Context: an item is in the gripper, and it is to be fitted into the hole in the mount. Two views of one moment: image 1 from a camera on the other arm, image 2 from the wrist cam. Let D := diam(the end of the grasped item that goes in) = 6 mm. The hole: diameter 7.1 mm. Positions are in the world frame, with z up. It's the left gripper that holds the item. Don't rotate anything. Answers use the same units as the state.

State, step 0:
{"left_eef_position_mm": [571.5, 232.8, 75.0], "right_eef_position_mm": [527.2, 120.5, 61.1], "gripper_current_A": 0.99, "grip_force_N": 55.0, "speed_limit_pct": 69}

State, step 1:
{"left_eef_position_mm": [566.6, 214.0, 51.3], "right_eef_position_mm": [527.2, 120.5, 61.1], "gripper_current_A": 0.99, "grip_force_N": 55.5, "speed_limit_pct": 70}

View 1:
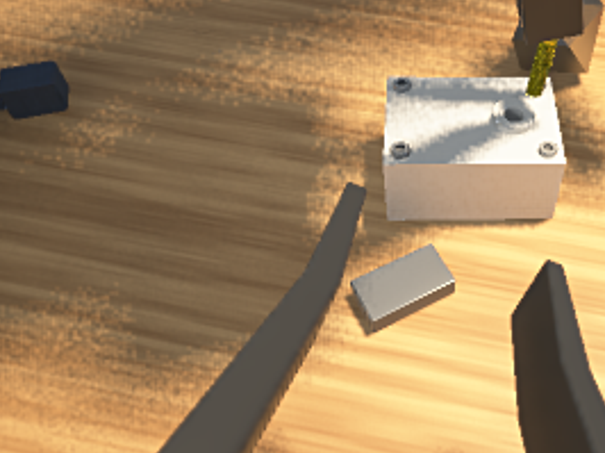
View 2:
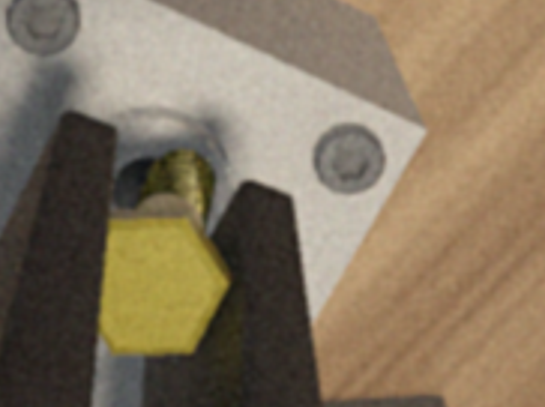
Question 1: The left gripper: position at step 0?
[571.5, 232.8, 75.0]
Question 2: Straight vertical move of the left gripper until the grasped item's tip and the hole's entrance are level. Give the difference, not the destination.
[0.0, 0.0, -8.9]
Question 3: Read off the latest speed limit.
70%
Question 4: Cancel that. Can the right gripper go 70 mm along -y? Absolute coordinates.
[527.2, 50.5, 61.1]
